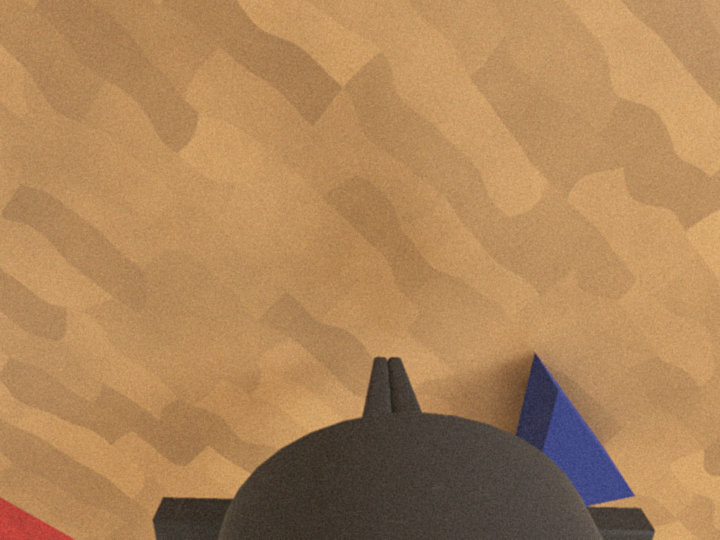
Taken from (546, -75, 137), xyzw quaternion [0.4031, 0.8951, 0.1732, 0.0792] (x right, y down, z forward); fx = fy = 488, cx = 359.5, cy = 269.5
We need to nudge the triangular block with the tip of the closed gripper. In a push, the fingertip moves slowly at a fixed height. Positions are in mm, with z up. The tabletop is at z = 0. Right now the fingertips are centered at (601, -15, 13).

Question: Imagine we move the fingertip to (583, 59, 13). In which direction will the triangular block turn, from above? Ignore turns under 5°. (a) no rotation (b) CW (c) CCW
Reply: b
